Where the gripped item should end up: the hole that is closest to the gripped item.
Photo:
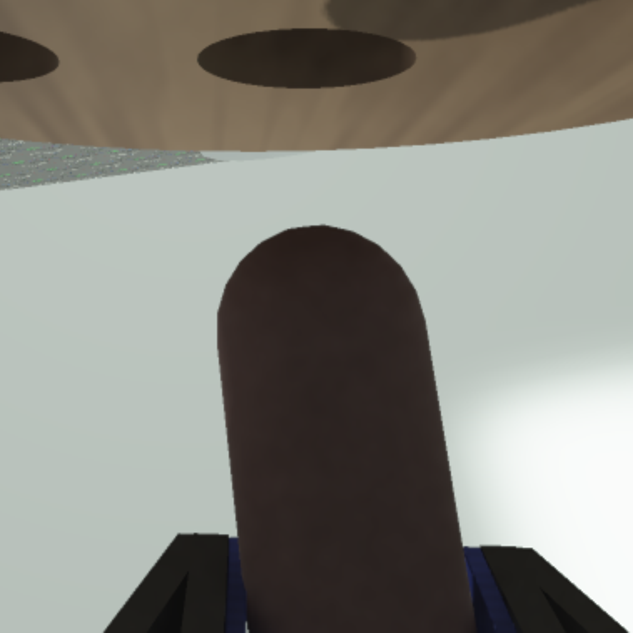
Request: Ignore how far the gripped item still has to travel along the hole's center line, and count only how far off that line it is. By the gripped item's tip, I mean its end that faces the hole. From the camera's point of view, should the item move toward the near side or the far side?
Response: Toward the near side.
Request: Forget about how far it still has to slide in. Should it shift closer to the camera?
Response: Yes
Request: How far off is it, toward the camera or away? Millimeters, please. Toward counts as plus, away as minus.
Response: -1 mm
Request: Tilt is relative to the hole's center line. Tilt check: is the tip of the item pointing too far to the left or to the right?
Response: left
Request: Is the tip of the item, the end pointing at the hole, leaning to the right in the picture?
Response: No
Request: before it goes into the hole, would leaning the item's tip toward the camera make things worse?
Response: yes
